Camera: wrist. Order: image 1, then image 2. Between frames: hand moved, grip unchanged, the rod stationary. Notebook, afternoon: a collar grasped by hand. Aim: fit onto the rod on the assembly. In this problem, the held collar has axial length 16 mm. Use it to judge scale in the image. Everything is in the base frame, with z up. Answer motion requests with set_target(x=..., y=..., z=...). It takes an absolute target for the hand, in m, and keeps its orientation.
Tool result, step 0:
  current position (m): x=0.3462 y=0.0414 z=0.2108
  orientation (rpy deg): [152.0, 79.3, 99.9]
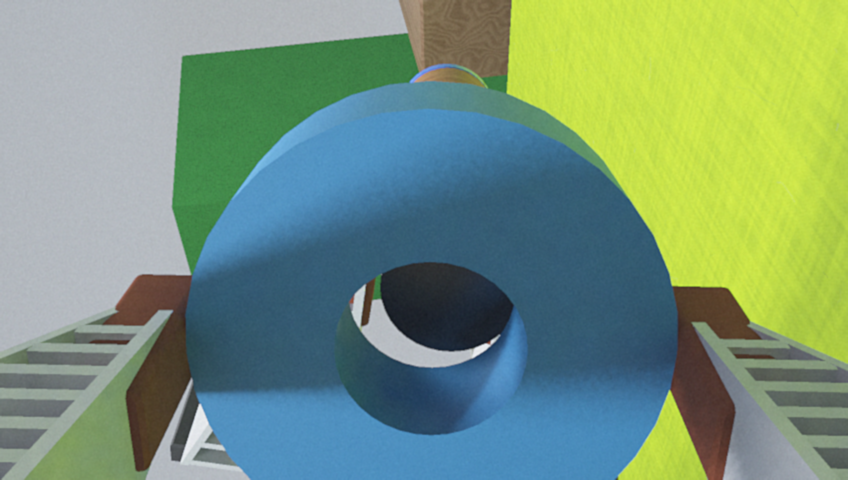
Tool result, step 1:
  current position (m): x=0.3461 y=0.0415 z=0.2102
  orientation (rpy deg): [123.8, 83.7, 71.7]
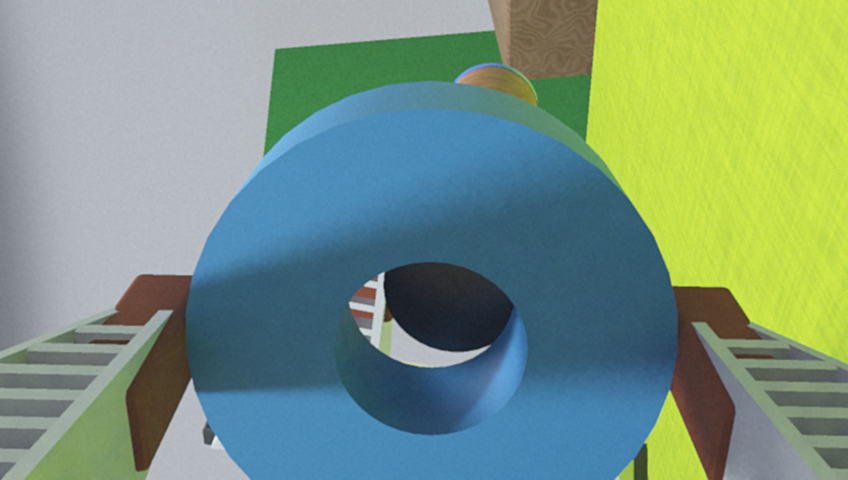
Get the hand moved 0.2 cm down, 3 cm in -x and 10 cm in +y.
set_target(x=0.3161, y=0.1415, z=0.2082)
